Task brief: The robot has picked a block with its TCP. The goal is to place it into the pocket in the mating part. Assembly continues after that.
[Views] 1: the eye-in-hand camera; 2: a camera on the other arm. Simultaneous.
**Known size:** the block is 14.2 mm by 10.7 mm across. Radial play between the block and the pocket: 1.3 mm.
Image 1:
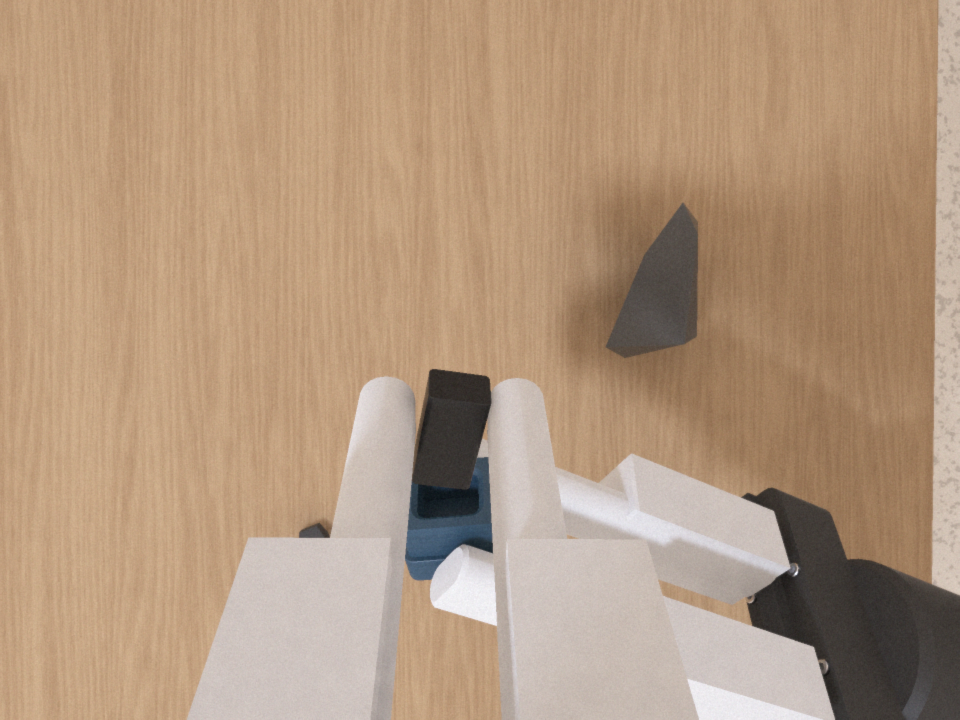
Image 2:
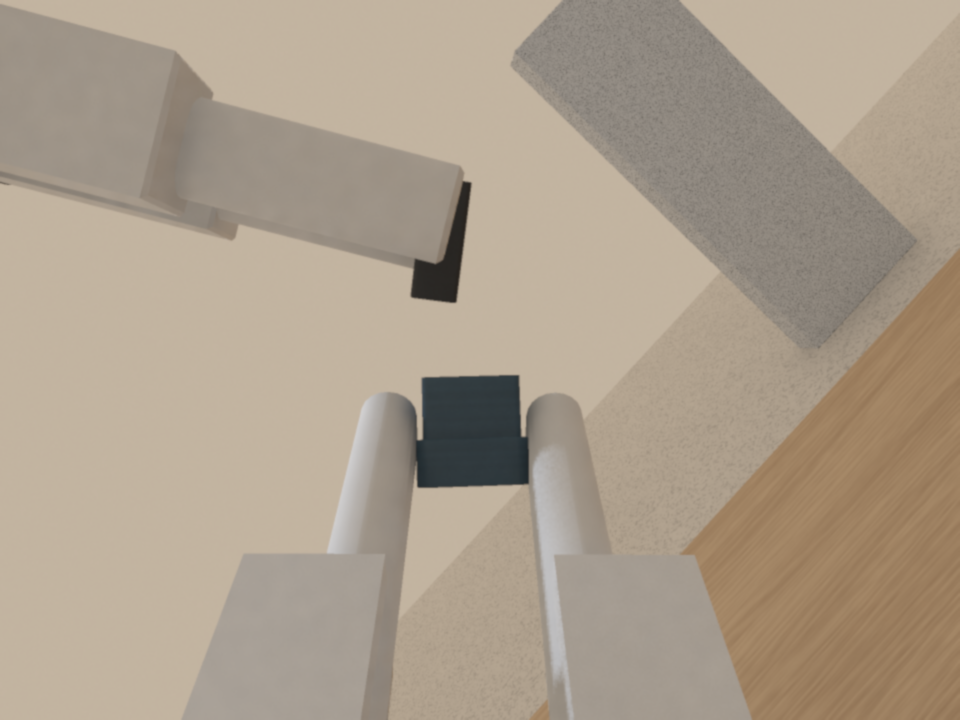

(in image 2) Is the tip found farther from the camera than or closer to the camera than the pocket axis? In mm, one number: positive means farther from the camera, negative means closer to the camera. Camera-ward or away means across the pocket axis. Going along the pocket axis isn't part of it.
-1.3
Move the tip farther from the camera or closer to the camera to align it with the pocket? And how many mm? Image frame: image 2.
farther, 1.3 mm
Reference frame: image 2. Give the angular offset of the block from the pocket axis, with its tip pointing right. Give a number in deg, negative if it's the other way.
-9
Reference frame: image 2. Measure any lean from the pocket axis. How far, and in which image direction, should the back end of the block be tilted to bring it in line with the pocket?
9° to the left
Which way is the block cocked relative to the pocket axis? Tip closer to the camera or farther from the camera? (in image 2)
farther
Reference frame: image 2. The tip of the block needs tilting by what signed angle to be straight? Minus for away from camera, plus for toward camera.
+17°
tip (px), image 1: (440, 471)
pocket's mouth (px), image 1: (447, 492)
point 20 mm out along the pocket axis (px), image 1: (436, 446)
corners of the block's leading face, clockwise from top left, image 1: (413, 452), (468, 459), (469, 490), (411, 484)
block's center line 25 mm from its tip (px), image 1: (458, 394)
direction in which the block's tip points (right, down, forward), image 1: [-0.19, 0.79, 0.59]
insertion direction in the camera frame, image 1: [0.11, 0.70, 0.71]
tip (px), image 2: (433, 297)
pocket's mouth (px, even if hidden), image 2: (468, 380)
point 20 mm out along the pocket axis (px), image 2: (466, 297)
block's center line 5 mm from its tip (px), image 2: (436, 276)
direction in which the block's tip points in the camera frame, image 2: [-0.13, 0.97, 0.18]
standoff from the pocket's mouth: 19.9 mm
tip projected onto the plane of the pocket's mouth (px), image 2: (435, 381)
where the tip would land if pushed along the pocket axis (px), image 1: (451, 516)
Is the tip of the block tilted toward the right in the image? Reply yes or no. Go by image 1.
no
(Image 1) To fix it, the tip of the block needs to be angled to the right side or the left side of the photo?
It needs to be angled to the right side.
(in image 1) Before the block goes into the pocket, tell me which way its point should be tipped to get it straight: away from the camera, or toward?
Away
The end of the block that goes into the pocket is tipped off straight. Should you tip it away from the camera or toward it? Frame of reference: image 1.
away
